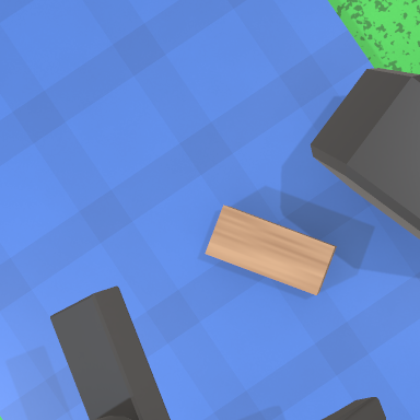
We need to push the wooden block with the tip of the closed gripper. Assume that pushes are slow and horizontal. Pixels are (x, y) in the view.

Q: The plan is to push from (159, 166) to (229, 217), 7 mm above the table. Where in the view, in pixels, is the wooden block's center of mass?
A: (272, 249)

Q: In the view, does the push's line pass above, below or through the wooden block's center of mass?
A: Through it

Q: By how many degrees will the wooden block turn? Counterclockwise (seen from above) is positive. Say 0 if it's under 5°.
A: 0
